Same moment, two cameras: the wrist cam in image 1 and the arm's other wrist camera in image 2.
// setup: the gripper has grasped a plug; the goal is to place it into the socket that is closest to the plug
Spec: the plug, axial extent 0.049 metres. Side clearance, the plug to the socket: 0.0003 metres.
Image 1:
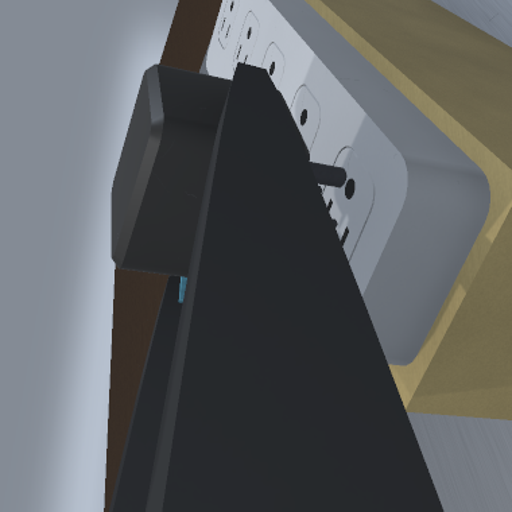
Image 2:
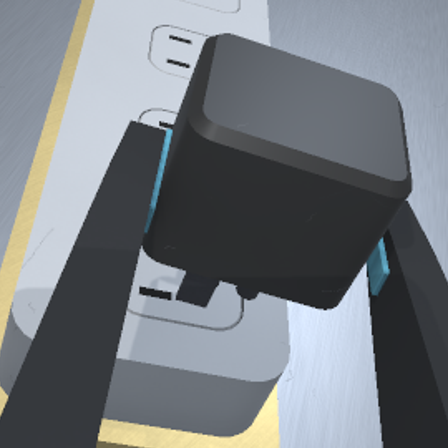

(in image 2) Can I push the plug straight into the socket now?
Not yet. Twist the plug 5° counterclockwise, as seen from its tail end. Move the plug 8.0 mm left and 4.8 mm to the far side. Then push it straight in.
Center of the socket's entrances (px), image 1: [341, 208]
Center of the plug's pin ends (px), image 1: [333, 197]
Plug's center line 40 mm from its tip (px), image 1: [170, 169]
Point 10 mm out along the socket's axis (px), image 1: [305, 202]
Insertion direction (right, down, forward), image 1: [0.95, 0.19, 0.25]
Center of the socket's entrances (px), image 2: [181, 274]
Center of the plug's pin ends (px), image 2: [218, 284]
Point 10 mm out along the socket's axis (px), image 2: [194, 243]
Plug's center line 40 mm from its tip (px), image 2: [288, 142]
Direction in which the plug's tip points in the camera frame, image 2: [-0.34, 0.75, 0.57]
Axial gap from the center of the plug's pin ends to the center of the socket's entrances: 7.1 mm
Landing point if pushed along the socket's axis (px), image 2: [208, 305]
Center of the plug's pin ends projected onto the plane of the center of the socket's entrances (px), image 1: [360, 202]
